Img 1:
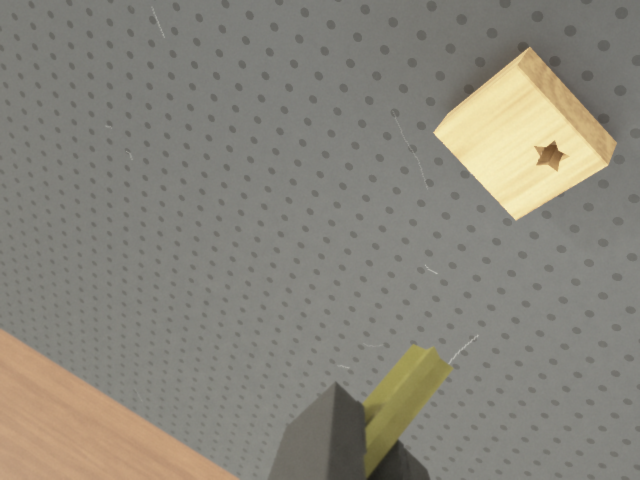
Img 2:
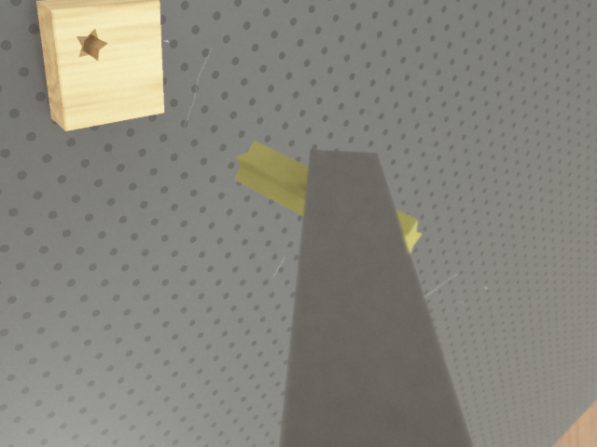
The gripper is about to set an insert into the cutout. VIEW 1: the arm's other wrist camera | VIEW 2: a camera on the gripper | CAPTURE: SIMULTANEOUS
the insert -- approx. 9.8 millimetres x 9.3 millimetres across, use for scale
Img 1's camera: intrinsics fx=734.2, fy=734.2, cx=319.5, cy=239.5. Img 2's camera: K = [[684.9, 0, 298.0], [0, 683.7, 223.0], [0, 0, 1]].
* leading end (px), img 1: (432, 360)
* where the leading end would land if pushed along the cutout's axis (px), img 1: (545, 147)
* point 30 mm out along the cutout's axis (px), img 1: (521, 212)
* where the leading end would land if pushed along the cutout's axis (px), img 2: (89, 55)
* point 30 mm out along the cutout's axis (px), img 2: (133, 72)
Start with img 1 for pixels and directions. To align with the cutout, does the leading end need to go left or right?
right
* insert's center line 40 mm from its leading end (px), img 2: (398, 238)
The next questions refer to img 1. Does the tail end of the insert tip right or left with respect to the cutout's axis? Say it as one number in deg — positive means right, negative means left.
-10
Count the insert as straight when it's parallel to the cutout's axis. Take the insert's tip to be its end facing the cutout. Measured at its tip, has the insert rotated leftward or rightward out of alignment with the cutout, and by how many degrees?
Rightward, 10°
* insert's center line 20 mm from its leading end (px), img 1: (374, 431)
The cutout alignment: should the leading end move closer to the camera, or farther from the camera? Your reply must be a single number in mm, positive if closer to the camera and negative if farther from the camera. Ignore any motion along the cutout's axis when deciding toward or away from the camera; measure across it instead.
-2.1
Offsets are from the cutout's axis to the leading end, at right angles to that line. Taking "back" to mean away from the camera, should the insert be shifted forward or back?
back
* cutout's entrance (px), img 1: (550, 156)
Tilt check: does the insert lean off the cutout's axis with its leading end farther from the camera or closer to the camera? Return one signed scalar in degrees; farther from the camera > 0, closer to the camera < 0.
-11
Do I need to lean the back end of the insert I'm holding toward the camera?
Yes.
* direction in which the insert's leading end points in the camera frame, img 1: [0.63, -0.60, 0.49]
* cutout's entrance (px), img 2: (91, 45)
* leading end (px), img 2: (248, 162)
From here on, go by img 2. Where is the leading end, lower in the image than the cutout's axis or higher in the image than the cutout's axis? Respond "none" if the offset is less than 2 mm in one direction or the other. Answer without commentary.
lower
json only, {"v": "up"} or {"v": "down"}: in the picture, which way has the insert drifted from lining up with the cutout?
{"v": "down"}
